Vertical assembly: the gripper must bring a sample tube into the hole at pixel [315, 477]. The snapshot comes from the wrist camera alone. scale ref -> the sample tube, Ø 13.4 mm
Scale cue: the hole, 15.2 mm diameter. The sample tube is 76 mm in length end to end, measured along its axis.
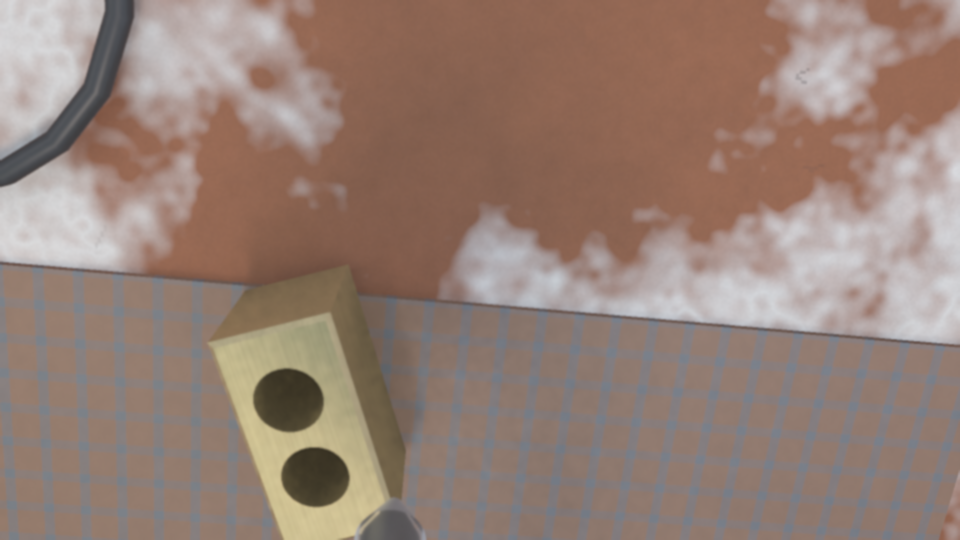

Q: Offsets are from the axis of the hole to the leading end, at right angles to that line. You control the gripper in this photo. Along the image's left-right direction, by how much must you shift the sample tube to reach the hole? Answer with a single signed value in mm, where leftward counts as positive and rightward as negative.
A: +17.3 mm

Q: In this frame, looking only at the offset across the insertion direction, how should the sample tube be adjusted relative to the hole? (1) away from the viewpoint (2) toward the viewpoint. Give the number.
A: 1

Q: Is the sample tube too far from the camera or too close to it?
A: Too close to the camera, by 7.0 mm.

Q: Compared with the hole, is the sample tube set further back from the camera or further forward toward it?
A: Further forward
